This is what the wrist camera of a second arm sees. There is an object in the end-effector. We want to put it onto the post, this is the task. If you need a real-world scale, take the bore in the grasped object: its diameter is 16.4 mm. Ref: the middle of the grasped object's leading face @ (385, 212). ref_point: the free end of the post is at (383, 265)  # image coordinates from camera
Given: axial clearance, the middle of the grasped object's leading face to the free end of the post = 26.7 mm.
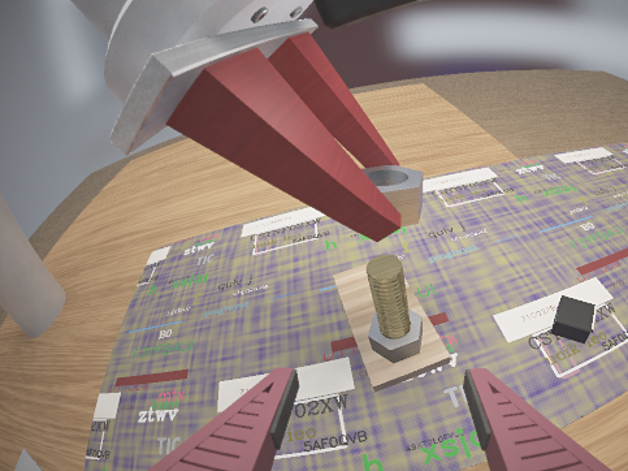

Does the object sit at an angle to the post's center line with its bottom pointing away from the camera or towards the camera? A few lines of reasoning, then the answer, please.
If it were straight, the object would be seen about 56° from end-on
It's seen about 64° from end-on
Its top leans 64 - 56 = 8° away from the camera, so its bottom points towards the camera
=> Towards
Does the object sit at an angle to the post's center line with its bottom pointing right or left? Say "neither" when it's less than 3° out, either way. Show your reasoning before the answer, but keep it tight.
Bottom at (385, 212)
10 mm back along its center line: (385, 186)
If it were straight, that would be at (382, 188)
The difference has a component of 3.2 px right
At about 2.84 px/mm, that's 3.2 / 2.84 = 1.1 mm
Its top leans asin(1.1 / 10) = 6° that way, so its bottom points left
=> Left
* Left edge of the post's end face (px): (366, 268)
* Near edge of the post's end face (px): (385, 277)
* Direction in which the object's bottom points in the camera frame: [0.03, 0.86, 0.52]
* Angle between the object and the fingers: 38°
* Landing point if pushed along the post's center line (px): (394, 265)
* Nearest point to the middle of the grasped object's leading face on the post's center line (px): (374, 213)
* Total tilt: 10°
